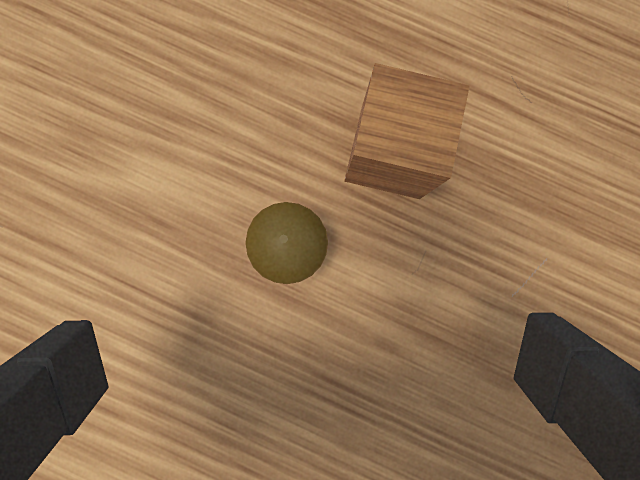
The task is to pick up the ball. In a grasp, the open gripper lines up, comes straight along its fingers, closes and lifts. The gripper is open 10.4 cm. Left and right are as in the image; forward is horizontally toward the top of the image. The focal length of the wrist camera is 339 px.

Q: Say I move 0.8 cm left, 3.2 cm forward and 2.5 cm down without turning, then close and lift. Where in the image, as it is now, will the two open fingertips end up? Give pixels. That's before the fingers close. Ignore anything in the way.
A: (129, 235) and (445, 231)

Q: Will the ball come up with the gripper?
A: No.

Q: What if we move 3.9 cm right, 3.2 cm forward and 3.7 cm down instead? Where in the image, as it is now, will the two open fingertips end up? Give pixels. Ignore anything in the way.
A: (278, 238) and (557, 235)

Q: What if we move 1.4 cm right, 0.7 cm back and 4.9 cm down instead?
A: (214, 343) and (478, 338)

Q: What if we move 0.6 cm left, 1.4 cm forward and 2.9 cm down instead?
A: (139, 289) and (446, 285)
